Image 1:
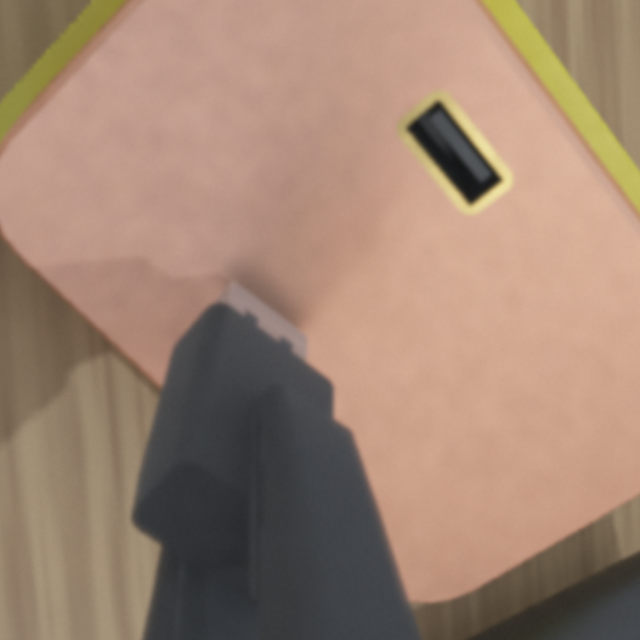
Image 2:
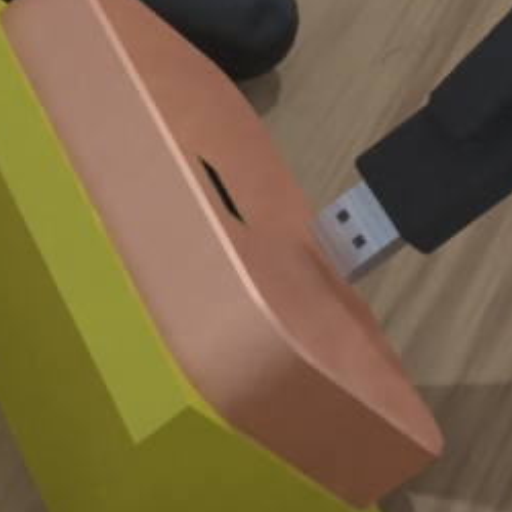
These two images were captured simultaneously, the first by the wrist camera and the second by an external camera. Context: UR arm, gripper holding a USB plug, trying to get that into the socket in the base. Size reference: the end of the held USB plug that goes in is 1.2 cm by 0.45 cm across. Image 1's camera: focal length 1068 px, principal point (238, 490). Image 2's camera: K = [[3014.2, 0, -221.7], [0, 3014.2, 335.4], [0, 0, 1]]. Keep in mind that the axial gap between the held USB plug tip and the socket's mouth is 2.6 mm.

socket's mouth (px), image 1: (455, 154)
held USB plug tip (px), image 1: (260, 321)
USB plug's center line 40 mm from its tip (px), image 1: (233, 518)
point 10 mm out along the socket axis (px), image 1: (463, 185)
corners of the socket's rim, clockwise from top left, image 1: (403, 127), (439, 97), (505, 180), (470, 207)
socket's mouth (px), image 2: (221, 190)
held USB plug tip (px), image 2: (328, 254)
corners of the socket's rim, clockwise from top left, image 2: (197, 156), (213, 169), (245, 225), (228, 212)
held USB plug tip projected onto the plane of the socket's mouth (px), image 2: (315, 263)
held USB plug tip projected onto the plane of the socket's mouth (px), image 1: (261, 311)
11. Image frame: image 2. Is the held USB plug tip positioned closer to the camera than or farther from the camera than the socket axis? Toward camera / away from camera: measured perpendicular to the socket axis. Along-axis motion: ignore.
farther
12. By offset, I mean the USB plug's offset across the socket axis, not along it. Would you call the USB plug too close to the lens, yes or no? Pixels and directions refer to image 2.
No
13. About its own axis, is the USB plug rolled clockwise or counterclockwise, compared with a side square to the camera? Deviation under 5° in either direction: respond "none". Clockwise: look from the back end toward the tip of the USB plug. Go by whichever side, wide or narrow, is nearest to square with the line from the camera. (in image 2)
clockwise
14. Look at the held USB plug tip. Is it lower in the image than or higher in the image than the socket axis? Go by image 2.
lower
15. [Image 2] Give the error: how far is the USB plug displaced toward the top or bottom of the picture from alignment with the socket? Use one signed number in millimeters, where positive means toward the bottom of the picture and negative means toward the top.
+18.0 mm
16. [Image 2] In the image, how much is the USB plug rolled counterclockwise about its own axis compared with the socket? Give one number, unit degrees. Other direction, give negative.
9
